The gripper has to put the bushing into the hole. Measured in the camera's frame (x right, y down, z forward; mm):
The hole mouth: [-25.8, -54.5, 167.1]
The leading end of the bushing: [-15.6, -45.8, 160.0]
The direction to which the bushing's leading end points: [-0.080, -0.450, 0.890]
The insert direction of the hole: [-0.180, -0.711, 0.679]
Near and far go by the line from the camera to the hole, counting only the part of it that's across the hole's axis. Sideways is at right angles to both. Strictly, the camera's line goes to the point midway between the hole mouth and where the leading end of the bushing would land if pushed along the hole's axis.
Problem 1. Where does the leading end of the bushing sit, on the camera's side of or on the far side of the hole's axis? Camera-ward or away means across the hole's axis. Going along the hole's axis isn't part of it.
far side

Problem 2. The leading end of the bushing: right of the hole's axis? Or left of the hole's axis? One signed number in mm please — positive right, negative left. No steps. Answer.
8.0

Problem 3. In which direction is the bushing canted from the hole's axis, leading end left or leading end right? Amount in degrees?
4° right

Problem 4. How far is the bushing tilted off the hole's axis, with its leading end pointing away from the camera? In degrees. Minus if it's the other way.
20
